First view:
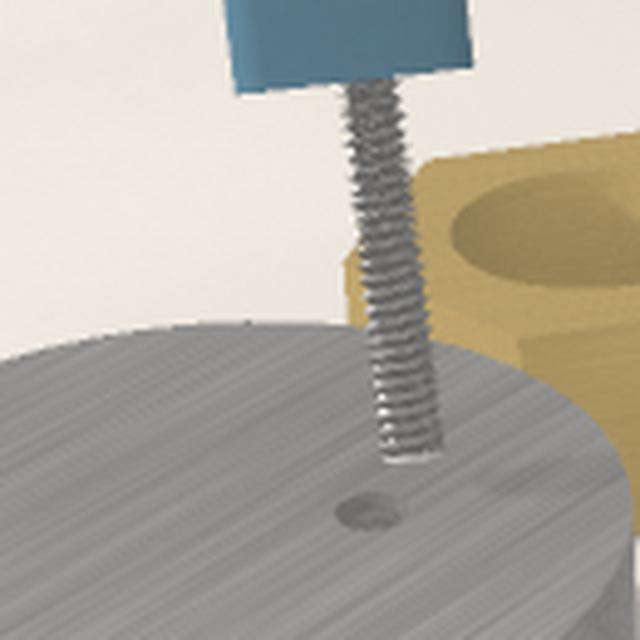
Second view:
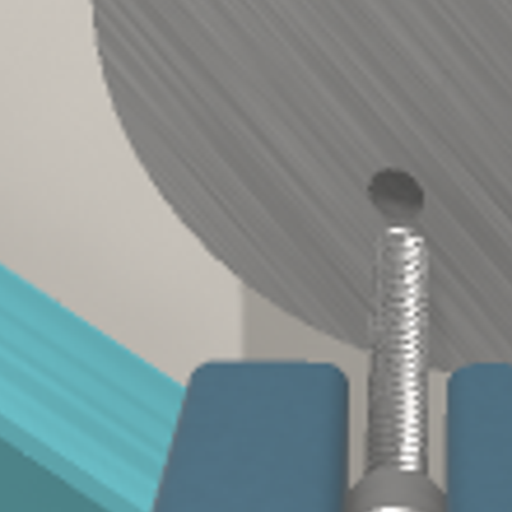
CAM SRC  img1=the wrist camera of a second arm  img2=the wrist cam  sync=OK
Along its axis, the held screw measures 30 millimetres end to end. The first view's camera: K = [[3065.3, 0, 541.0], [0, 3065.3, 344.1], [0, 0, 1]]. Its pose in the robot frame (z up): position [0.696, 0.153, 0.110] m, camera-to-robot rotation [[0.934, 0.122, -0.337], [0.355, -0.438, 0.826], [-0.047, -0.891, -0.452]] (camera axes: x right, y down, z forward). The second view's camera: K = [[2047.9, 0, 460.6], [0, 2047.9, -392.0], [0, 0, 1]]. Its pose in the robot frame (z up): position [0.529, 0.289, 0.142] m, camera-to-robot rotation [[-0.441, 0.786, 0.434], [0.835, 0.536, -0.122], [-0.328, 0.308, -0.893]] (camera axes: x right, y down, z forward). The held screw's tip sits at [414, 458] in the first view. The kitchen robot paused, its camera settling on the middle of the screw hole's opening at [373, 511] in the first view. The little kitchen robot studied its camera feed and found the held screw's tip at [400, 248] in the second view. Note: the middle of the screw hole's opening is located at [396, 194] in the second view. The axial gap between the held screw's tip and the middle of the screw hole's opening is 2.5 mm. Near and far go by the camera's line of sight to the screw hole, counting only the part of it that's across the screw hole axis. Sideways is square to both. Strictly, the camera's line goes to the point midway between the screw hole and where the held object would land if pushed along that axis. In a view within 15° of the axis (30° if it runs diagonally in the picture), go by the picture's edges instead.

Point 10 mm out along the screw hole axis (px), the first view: [360, 355]
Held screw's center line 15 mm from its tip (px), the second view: [398, 386]
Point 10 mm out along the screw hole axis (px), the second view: [344, 277]
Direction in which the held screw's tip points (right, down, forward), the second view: [-0.02, -0.30, 0.95]
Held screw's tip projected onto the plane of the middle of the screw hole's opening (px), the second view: [412, 228]
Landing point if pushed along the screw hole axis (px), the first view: [417, 495]
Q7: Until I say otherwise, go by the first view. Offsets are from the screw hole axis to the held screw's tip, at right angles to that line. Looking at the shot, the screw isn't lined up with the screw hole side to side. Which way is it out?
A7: Right
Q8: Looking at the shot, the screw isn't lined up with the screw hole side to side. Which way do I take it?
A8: Left
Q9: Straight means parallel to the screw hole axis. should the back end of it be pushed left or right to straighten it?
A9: right
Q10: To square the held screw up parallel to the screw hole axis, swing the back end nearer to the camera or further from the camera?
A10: Nearer
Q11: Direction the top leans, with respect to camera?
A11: Away from the camera.
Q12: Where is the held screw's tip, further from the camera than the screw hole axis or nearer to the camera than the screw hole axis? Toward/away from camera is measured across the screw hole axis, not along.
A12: Further
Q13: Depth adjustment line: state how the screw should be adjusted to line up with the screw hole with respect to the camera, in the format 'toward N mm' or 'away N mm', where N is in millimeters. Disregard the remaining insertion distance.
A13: toward 1.3 mm
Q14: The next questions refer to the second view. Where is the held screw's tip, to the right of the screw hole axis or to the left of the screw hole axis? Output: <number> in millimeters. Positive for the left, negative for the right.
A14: -2.3
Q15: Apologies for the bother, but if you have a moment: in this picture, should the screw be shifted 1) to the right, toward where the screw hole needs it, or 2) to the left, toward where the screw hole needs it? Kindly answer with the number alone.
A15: 2
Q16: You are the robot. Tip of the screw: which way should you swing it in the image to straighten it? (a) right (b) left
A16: a
